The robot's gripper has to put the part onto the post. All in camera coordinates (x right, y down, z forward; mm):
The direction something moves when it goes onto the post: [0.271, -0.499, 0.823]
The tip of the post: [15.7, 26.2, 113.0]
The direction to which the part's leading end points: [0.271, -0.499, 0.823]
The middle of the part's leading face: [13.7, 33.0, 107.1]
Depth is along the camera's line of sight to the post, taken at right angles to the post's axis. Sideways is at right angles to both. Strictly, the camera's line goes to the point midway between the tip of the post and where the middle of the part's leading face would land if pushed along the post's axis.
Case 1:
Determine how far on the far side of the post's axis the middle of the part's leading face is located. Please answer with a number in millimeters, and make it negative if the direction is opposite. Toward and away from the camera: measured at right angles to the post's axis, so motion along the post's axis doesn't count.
2.7
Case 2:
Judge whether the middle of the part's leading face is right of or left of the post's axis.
right
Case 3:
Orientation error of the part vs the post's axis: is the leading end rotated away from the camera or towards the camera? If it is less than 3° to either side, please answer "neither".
neither
